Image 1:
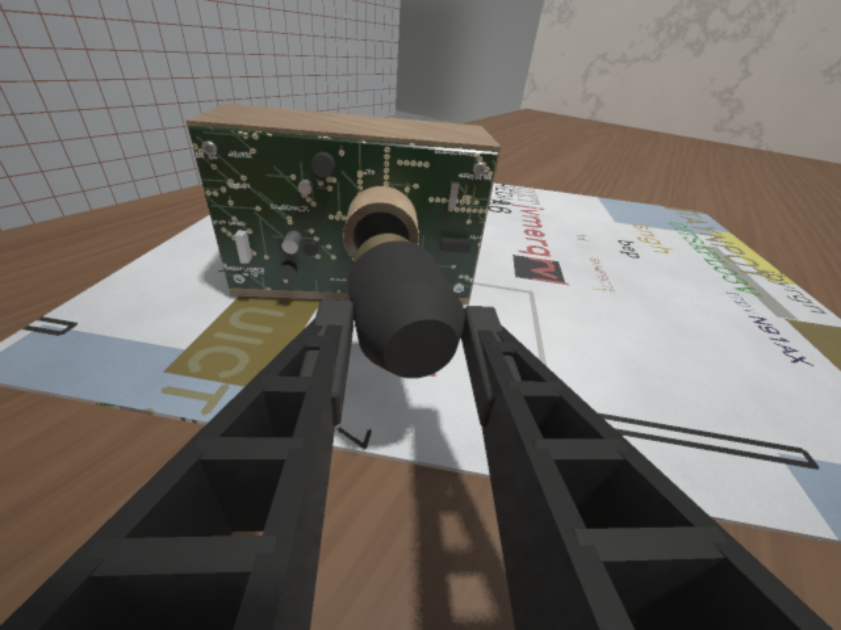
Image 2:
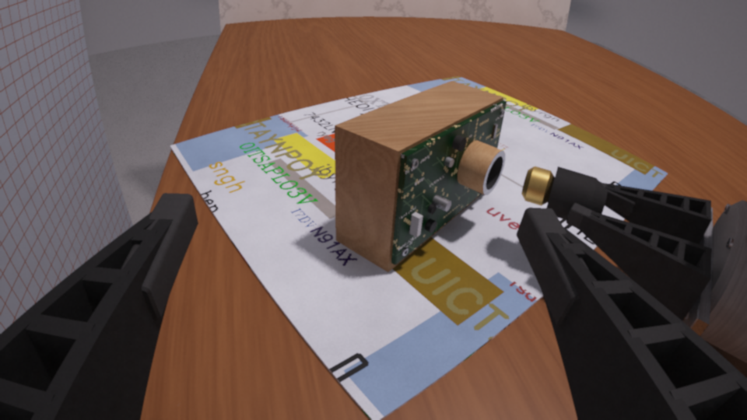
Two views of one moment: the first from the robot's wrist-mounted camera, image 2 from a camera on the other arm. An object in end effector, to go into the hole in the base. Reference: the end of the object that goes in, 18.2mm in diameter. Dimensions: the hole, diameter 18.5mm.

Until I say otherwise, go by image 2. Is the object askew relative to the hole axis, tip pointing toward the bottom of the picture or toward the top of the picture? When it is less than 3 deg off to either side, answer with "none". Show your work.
Tip at (524, 182)
30 mm back along its center line: (581, 199)
If it were straight, that would be at (579, 206)
The difference has a component of 7.7 px toward the top of the picture
At about 2.06 px/mm, that's 7.7 / 2.06 = 3.7 mm
Its back end leans asin(3.7 / 30) = 7° that way, so its tip points toward the bottom of the picture
Answer: Down
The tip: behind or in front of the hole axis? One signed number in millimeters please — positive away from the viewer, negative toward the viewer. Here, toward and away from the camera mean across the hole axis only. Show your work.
Image 2: tip at (524, 182), hole at (494, 173)
Image 1: tip at (384, 259), hole at (381, 239)
Let g be the gap along the axis, d the offset away from image 2's camera, and s the offset downward in image 2
s ≈ -1.9 mm
In image 2 it looks 15.8 mm out along the axis: 0.95 g + 0.3 d = 15.8
In image 1 it looks 1.2 mm across the axis (right is positive): 0.89 d - 0.46 s = 1.2
Solving: g = 16.5 mm, d = 0.4 mm
Answer: 0.4
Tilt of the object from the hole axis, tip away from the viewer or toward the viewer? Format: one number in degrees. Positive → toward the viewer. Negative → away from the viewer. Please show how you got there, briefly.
If it were straight, the object would be seen about 77° from end-on
It's seen about 86° from end-on
Its back end leans 86 - 77 = 9° away from the viewer, so its tip points toward the viewer
Answer: 9
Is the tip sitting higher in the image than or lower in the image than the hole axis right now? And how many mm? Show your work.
Tip at (524, 182), hole at (494, 173)
Gap along the axis ≈ 16.5 mm
Pushed straight in, it lands at (496, 169)
Its miss has a component of 3.8 px toward the top of the picture
Scale that way ≈ 1.95 px/mm
Offset = 3.8 / 1.95 = 1.9 mm
Answer: 1.9 mm higher
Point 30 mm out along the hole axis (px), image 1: (378, 288)
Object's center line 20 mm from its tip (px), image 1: (399, 296)
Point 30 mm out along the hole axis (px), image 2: (547, 196)
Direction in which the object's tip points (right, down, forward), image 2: [-0.88, -0.29, 0.38]
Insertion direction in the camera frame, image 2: [-0.76, -0.41, 0.50]
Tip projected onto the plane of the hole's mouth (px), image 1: (385, 235)
